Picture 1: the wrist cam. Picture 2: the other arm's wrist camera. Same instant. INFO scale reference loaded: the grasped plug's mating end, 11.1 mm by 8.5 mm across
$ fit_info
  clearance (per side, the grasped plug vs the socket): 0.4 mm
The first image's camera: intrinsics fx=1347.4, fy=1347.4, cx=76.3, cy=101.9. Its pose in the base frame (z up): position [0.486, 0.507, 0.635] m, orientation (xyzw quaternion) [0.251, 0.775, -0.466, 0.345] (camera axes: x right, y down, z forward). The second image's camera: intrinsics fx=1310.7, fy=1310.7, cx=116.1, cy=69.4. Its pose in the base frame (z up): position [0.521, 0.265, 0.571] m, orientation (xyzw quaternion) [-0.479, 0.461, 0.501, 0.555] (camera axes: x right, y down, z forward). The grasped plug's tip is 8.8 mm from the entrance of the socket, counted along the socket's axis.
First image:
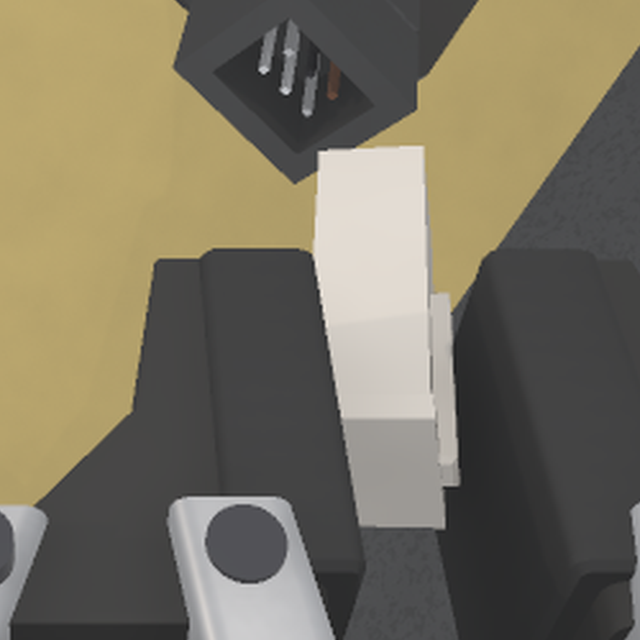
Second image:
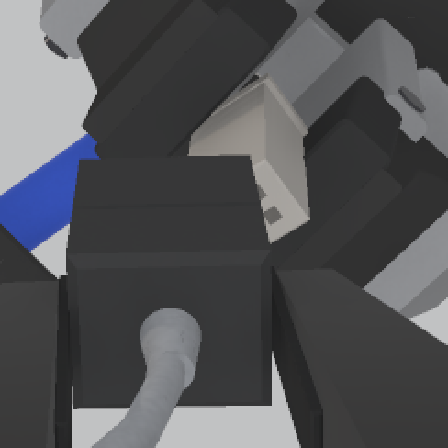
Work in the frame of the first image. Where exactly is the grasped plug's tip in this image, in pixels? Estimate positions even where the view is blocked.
[376, 193]

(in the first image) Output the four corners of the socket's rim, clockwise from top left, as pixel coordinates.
[211, 72], [288, 18], [375, 105], [297, 155]

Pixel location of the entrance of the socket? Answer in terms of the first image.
[293, 88]

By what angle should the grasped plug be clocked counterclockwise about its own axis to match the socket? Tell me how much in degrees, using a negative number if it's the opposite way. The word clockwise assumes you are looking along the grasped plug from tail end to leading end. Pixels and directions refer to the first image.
34

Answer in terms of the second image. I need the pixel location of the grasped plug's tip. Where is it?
[245, 216]

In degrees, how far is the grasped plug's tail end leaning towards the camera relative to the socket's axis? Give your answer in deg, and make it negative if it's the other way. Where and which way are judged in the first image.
-4

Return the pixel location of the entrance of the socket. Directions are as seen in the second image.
[166, 224]

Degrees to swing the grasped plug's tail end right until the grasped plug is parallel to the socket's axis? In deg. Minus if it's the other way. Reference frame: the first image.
-2

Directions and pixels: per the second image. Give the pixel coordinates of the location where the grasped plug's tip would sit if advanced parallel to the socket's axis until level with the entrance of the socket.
[251, 250]

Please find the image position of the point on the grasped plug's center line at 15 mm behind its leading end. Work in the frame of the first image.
[375, 326]

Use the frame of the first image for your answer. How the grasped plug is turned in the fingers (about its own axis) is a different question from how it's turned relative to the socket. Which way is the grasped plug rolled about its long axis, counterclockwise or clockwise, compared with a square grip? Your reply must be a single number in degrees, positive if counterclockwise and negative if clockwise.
14

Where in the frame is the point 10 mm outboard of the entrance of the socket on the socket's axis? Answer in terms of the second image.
[164, 188]

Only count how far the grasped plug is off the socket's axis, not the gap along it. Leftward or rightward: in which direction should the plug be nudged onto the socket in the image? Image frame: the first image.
Leftward

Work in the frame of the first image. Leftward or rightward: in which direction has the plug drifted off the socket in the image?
Rightward

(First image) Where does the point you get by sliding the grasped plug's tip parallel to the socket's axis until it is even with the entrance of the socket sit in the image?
[380, 133]

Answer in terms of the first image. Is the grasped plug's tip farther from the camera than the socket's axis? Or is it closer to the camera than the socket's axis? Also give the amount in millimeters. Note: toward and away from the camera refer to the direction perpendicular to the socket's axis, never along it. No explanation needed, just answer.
3.9 mm farther

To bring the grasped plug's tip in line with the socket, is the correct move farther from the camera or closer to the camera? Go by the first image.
closer

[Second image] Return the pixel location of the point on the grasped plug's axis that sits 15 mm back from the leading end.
[246, 165]

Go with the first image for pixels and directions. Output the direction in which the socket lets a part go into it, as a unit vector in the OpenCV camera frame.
[0.22, -0.57, 0.79]

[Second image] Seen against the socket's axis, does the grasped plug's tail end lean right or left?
right

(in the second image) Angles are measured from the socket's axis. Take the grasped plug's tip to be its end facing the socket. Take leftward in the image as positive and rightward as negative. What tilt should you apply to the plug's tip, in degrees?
-5°
